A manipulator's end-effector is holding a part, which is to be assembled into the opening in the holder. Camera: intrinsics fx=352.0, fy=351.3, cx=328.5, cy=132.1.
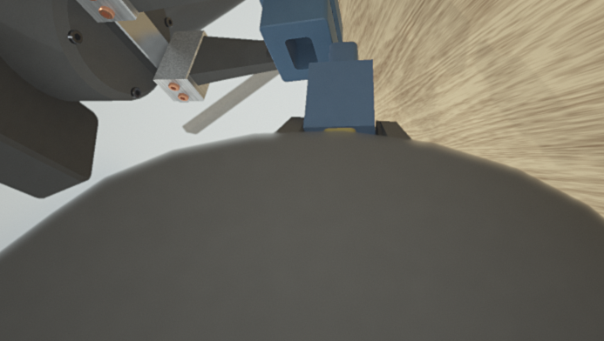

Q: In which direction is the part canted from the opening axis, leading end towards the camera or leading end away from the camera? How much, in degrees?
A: towards, 1°

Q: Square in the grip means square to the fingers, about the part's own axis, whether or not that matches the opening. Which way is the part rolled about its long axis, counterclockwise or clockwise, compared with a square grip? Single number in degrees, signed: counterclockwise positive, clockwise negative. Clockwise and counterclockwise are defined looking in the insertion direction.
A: 7

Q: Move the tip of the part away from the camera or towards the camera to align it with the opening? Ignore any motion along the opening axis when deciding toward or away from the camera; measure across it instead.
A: away

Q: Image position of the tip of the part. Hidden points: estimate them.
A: (345, 57)

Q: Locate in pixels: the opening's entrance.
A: (302, 54)

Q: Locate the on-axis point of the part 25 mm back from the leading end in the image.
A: (343, 119)

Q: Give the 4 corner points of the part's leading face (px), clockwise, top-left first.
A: (329, 42), (356, 41), (359, 71), (335, 72)

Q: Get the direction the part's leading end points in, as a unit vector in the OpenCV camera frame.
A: [0.04, -0.87, 0.49]

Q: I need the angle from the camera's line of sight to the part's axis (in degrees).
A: 48°

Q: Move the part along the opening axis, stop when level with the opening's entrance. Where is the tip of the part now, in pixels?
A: (344, 47)

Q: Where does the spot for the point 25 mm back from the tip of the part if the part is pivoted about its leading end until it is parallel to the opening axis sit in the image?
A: (347, 119)

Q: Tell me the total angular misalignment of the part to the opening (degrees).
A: 2°

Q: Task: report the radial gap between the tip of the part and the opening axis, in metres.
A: 0.0154 m
